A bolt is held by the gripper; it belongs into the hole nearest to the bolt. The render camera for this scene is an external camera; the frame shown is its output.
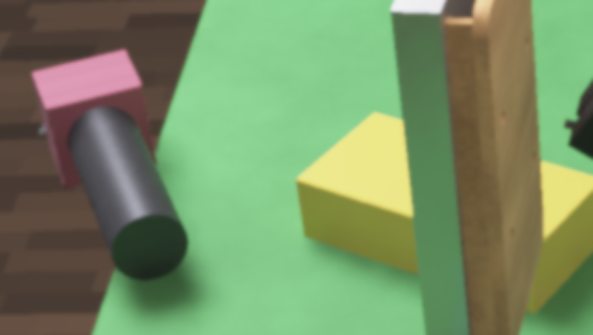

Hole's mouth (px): [503, 118]
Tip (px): [564, 122]
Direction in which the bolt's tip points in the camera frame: [-0.96, -0.26, -0.11]
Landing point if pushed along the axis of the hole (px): [503, 120]
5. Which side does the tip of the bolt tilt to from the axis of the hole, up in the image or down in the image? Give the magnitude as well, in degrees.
Can't tell exactly from this view: somewhere between 37 degrees up and 3 degrees down. I'd look again from closer, or from another side.
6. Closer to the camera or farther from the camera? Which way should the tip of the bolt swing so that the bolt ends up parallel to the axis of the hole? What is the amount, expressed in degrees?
Hard to tell from this view: somewhere between 2 degrees closer and 39 degrees farther. I'd look again from closer, or from another side.
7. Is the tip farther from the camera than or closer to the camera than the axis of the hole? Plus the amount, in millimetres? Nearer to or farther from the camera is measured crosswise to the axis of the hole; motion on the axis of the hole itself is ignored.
Hard to tell from this view: somewhere between 7 mm closer and 6 mm farther. A closer look or another angle would help.
